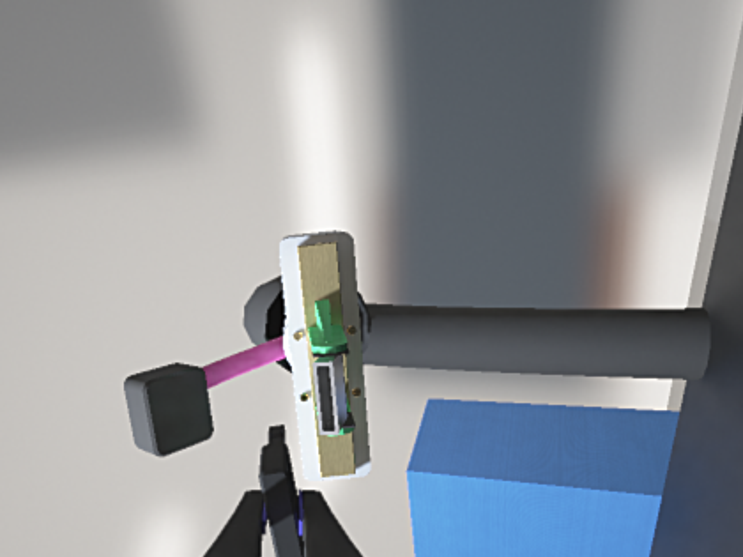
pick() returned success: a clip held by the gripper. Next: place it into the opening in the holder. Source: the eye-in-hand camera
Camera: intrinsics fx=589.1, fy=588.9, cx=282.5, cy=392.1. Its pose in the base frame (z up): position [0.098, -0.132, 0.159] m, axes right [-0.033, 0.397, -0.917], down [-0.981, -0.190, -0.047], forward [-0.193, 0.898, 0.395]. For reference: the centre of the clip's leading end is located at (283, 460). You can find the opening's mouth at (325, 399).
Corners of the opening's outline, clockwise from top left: (316, 366), (329, 365), (335, 431), (322, 431)
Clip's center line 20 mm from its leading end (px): (283, 488)
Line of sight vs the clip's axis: 24.8 degrees
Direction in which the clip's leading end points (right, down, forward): [0.00, -0.31, 0.95]
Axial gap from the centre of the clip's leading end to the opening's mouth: 59.3 mm
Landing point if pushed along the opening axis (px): (318, 407)
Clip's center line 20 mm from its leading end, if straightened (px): (266, 485)
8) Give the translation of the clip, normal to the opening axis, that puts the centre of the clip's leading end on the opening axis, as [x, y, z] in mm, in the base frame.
[3.8, 0.1, -3.4]
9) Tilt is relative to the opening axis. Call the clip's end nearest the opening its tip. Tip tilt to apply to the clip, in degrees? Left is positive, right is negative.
-14.9°
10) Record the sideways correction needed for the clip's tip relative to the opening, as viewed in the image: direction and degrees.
Right, 14.9°
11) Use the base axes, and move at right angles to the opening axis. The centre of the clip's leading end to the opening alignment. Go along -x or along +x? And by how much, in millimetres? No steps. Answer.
3.8 mm +x
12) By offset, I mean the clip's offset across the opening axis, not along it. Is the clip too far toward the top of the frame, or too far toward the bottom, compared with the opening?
Too far toward the bottom
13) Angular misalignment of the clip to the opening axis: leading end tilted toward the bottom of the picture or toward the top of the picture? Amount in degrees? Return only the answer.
1.1 degrees up
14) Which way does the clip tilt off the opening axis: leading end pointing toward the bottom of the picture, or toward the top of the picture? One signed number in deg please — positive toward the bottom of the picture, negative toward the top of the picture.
-1.1
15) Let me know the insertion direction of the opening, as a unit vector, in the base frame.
[0.09, 0.99, 0.14]
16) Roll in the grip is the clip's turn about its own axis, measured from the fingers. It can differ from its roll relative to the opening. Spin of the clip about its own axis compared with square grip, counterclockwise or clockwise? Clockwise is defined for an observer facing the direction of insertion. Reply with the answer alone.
Counterclockwise
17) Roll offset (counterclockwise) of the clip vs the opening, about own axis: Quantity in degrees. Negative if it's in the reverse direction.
3.6
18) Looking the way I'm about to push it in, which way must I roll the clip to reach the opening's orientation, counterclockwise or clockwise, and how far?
Clockwise, 3.6°.
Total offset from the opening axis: 5.1 mm
